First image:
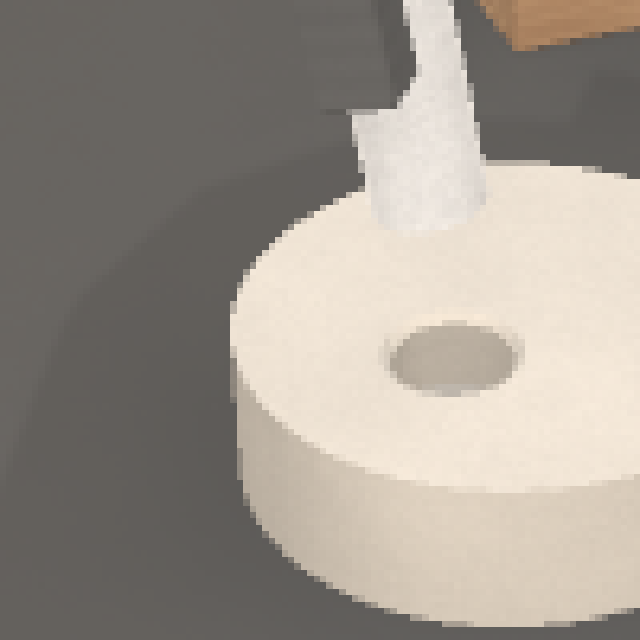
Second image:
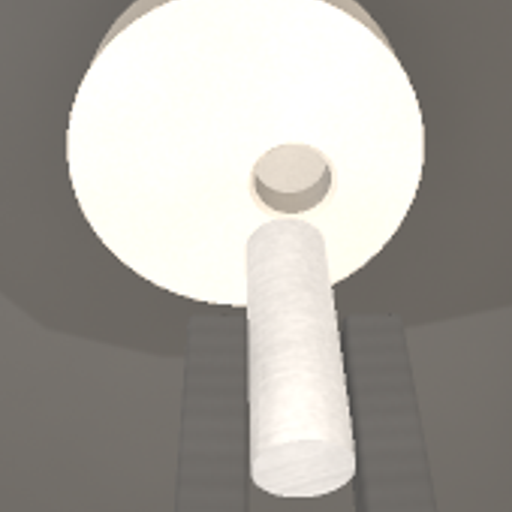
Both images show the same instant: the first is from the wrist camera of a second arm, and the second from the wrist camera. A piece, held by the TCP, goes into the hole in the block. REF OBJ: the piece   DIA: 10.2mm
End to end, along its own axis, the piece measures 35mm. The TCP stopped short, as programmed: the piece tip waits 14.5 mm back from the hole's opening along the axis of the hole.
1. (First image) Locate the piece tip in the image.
[430, 201]

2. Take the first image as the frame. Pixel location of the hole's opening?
[452, 352]

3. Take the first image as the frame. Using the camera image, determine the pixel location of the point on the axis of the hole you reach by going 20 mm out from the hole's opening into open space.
[449, 160]

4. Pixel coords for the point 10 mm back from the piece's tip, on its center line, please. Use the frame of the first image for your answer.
[409, 101]

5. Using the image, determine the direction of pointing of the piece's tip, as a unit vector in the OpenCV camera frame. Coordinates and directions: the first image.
[0.11, 0.84, 0.53]

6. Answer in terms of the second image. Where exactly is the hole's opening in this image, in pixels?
[293, 183]

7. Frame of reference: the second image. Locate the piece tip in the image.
[285, 248]

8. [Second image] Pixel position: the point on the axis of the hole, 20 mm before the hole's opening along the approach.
[302, 256]

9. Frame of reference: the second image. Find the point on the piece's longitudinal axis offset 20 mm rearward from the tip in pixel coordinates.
[295, 361]

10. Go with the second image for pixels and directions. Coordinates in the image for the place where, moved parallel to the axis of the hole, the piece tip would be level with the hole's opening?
[280, 197]

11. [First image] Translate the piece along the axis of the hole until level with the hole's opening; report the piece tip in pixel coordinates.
[433, 337]

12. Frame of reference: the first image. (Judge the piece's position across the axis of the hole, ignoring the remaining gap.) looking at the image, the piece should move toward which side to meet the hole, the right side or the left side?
the right side

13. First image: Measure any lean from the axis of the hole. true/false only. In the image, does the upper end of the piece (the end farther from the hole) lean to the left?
true

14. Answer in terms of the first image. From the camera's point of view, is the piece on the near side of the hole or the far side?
The far side.

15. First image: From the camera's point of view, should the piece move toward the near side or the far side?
Toward the near side.

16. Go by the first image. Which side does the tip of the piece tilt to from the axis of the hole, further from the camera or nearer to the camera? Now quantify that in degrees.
nearer, 2 deg

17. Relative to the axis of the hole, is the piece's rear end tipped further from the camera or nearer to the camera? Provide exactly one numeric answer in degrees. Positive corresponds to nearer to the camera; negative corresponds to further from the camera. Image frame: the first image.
-2
